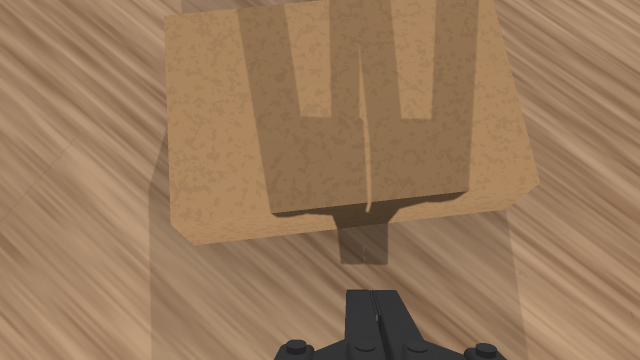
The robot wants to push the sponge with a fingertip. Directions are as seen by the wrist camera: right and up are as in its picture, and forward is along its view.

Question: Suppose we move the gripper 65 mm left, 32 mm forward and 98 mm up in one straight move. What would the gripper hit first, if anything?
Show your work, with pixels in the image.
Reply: Path of the gripper's tip: (371, 310) to (183, 20)
Height above the table: 14 mm to 14 mm
After 25 mm, a finger hits the sponge at (304, 220).
Answer: The sponge
